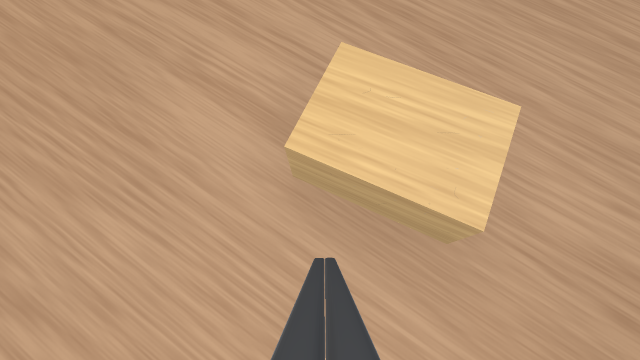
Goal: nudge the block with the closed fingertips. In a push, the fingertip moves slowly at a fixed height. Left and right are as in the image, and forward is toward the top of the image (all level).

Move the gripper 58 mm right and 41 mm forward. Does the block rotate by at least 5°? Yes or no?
Yes

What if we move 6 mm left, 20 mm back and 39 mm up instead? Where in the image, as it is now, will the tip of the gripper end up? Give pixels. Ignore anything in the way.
[295, 353]
